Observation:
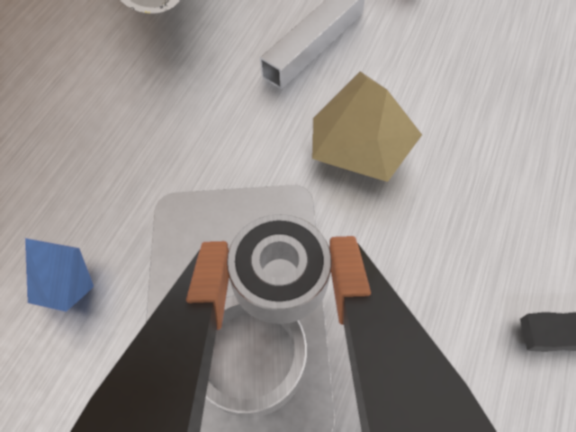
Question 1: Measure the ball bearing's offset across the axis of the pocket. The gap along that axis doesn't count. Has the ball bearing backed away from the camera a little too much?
Yes
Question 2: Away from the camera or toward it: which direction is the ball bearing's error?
Away from the camera.
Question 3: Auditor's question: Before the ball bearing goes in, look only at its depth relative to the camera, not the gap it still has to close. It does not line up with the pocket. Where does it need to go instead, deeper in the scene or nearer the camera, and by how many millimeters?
Nearer the camera, 11 mm
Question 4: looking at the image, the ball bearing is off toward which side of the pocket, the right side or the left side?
the right side
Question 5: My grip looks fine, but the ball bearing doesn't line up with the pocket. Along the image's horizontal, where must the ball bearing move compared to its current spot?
To the left of it.
